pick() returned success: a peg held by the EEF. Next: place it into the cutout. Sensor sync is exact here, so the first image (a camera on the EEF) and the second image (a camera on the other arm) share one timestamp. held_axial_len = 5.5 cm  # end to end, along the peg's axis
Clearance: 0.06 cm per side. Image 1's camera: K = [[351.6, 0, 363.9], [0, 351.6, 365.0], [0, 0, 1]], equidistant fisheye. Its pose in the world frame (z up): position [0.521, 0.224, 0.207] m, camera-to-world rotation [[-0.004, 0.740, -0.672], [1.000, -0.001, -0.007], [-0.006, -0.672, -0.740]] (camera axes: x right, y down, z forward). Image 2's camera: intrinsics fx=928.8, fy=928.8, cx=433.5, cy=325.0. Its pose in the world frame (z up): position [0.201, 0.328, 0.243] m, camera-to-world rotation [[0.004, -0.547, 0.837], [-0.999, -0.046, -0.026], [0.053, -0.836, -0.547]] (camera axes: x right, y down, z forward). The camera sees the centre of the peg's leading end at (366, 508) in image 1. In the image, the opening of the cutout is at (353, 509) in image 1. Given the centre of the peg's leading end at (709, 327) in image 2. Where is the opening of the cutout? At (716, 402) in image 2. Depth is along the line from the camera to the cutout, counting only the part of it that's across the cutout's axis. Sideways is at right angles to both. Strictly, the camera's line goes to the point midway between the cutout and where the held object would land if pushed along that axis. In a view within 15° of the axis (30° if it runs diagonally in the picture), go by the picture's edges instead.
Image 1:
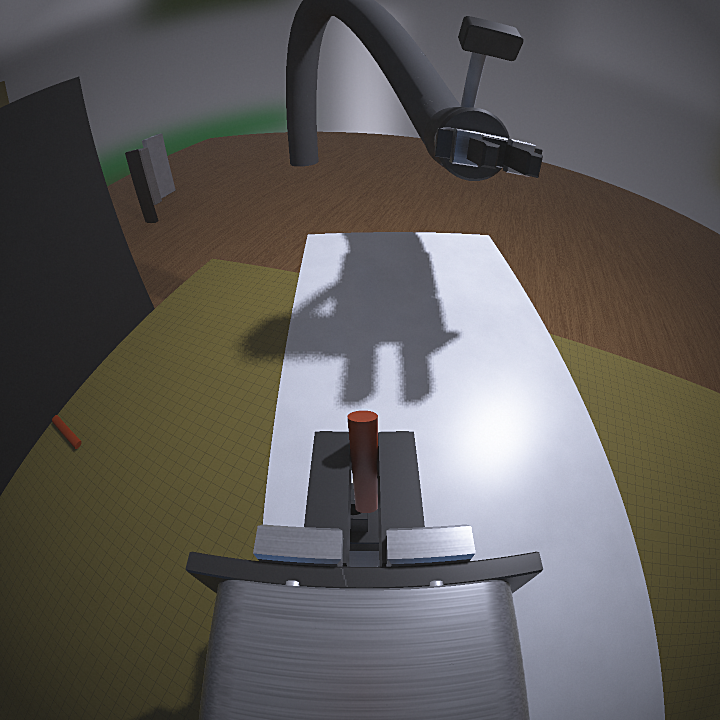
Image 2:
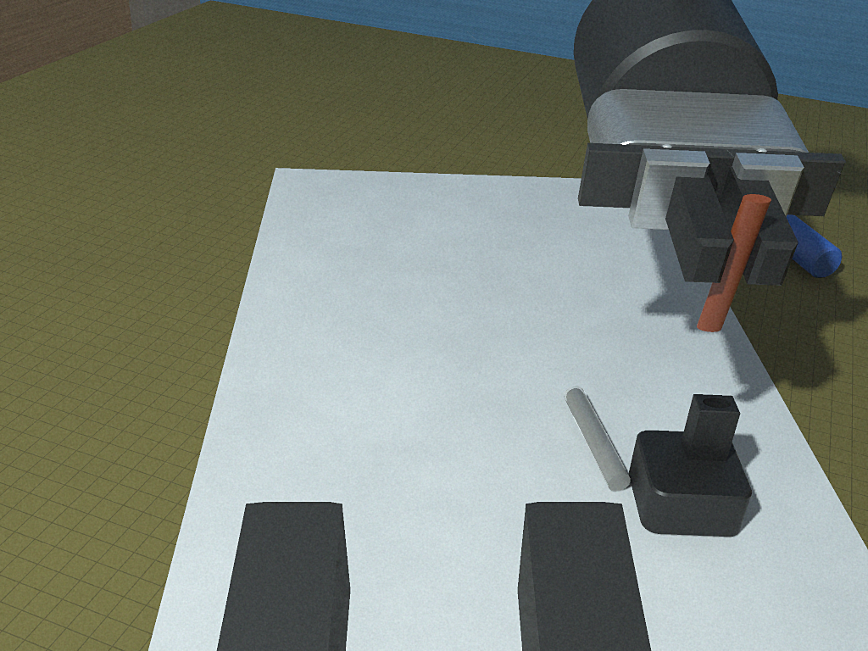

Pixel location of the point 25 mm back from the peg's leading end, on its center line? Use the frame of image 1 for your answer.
(365, 474)

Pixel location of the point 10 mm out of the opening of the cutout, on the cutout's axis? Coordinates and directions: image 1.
(352, 502)

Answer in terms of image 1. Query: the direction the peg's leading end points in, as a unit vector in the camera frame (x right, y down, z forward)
[0.02, 0.79, 0.62]

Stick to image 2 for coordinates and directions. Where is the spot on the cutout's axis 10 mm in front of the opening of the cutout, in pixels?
(723, 380)

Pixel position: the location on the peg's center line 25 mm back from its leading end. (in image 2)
(729, 272)

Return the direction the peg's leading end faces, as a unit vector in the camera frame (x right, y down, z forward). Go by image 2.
[-0.07, 0.73, 0.68]

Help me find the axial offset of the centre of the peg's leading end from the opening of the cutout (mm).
26.5

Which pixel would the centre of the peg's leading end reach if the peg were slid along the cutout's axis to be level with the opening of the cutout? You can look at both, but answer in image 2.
(693, 387)

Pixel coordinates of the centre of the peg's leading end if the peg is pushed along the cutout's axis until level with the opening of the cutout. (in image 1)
(366, 525)

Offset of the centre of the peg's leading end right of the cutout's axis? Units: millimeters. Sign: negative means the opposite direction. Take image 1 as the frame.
5.9

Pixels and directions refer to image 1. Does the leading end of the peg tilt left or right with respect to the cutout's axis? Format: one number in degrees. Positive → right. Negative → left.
0

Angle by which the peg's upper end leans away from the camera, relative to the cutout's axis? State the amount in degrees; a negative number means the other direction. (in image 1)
10

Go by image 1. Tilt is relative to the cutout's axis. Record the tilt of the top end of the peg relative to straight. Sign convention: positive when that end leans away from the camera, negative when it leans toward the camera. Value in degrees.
10°

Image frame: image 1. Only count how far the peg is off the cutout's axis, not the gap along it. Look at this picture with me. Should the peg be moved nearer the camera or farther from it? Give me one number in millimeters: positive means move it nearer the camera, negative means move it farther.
-8.8 mm

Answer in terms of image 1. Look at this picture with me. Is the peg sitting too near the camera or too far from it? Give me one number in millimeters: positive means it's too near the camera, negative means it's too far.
+8.8 mm
